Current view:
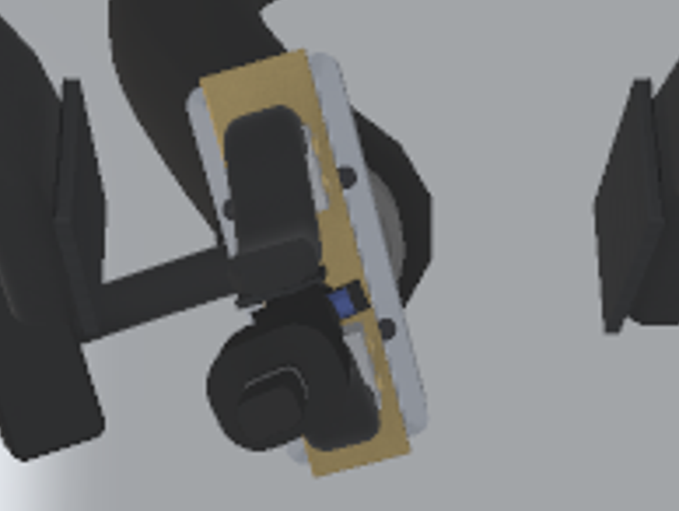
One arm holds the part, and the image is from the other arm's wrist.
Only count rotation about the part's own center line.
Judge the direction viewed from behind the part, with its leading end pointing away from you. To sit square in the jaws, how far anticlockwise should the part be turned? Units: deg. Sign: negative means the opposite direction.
8
